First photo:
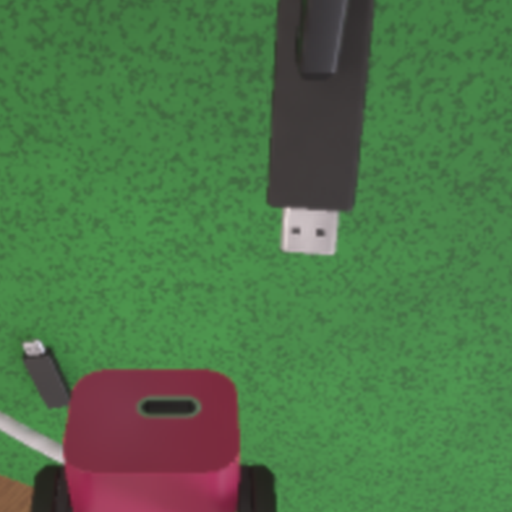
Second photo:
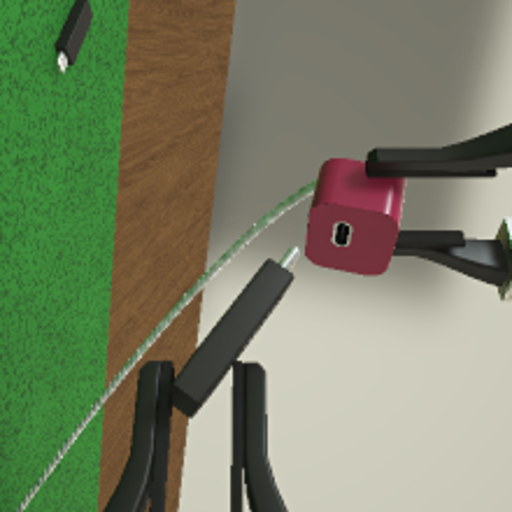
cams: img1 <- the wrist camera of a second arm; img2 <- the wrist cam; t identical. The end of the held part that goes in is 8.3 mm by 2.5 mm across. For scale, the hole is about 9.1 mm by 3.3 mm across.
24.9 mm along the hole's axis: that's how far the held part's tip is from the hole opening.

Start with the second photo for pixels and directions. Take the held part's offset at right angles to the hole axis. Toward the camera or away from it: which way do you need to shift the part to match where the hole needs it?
Away
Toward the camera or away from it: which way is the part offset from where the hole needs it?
Toward
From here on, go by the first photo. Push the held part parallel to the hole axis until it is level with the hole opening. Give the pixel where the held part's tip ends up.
(293, 369)
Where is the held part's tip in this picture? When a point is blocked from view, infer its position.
(307, 251)
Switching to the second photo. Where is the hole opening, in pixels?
(342, 234)
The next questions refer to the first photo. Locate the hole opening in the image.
(168, 407)
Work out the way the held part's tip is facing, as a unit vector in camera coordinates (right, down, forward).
[-0.02, 0.92, 0.38]
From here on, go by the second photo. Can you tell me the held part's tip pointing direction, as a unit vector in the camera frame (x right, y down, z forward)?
[0.56, -0.67, 0.50]
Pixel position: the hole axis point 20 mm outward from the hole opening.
(328, 298)
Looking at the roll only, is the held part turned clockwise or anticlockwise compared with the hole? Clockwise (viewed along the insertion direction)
Clockwise
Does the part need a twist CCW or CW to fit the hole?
It needs a 14° twist CCW.
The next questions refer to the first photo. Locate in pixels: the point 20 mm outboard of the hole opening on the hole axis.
(165, 313)
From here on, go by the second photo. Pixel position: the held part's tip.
(292, 256)
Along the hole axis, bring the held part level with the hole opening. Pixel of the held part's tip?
(313, 172)
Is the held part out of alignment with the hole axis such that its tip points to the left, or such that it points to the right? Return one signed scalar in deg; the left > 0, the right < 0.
-19
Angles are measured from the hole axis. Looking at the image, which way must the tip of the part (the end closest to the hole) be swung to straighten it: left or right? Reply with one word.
left
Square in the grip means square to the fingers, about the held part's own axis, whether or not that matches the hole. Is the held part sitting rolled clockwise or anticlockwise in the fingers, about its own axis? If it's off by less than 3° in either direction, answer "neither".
Clockwise
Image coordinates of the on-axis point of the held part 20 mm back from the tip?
(240, 324)
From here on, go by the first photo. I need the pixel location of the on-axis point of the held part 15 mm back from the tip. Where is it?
(315, 150)
